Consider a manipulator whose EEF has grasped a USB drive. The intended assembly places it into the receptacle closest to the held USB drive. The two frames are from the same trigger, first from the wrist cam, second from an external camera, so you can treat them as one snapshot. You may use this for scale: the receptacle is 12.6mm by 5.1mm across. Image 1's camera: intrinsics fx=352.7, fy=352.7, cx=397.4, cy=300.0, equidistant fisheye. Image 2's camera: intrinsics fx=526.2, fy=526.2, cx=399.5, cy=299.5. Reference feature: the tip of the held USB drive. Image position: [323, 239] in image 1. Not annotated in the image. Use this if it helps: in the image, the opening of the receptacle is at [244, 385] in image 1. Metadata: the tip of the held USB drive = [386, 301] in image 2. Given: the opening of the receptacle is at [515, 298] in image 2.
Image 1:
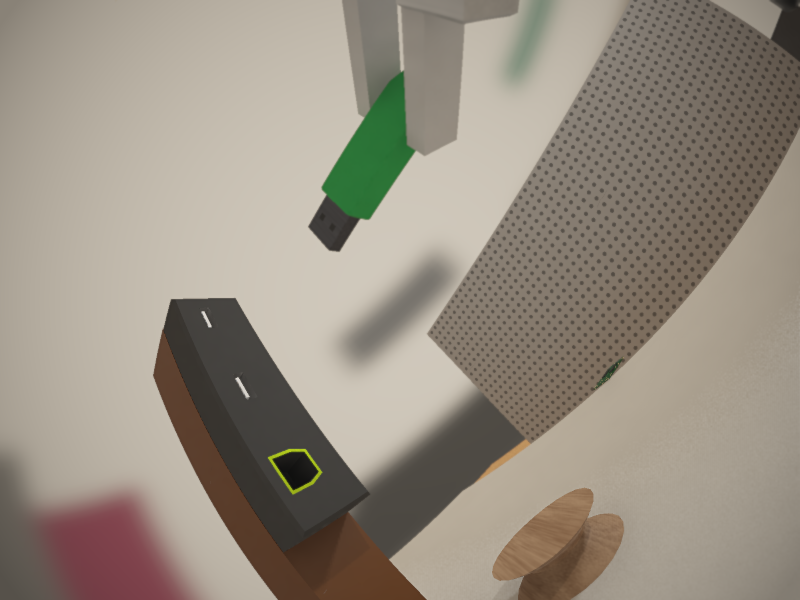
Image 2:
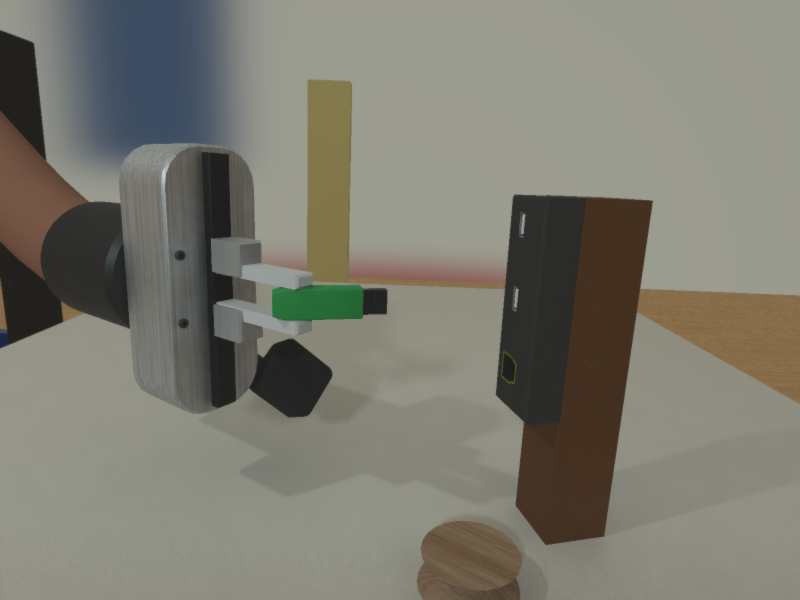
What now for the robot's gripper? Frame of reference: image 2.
It's lined up and straight, so guide it straight in.

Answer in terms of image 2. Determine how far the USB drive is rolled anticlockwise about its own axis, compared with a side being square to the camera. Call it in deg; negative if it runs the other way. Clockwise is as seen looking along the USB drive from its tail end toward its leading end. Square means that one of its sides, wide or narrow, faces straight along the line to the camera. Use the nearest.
-13

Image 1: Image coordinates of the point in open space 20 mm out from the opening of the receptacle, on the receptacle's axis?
[261, 351]

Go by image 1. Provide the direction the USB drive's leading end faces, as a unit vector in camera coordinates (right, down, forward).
[-0.55, 0.74, 0.38]

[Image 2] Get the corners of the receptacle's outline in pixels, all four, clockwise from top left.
[514, 285], [518, 287], [516, 311], [511, 309]

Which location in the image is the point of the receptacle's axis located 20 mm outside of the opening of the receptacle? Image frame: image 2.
[478, 299]

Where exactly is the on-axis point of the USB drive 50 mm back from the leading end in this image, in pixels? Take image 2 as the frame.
[279, 303]

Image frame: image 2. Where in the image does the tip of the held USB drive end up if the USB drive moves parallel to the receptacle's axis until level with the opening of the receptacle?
[515, 299]

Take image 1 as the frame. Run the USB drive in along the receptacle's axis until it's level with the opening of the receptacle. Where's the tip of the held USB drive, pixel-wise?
[244, 386]
